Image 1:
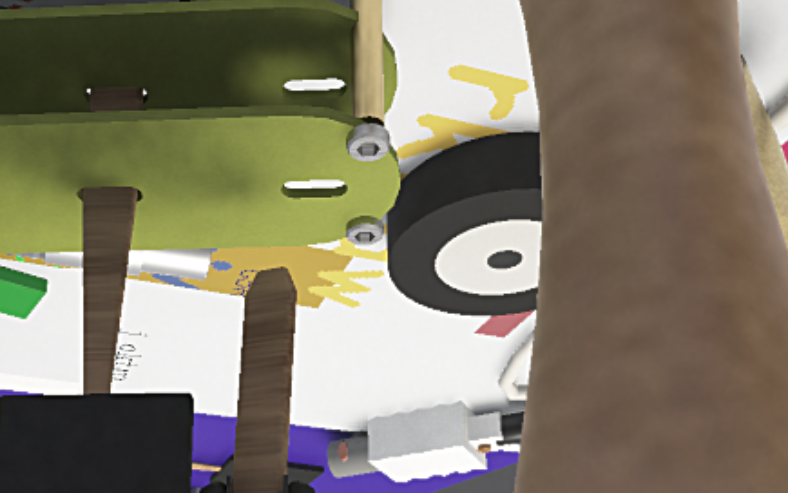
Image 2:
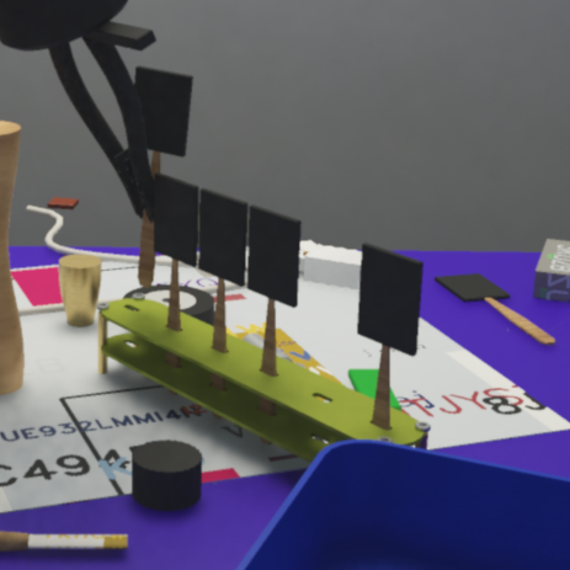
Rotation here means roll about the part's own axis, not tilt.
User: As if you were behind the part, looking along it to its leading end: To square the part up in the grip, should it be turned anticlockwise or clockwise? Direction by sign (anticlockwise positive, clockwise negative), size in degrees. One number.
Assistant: -27
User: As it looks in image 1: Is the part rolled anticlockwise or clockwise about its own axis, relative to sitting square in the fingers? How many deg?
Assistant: anticlockwise, 27°
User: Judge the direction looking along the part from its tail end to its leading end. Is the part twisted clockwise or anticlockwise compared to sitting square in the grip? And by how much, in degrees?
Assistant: anticlockwise, 27°
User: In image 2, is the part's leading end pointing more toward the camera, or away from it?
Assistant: away
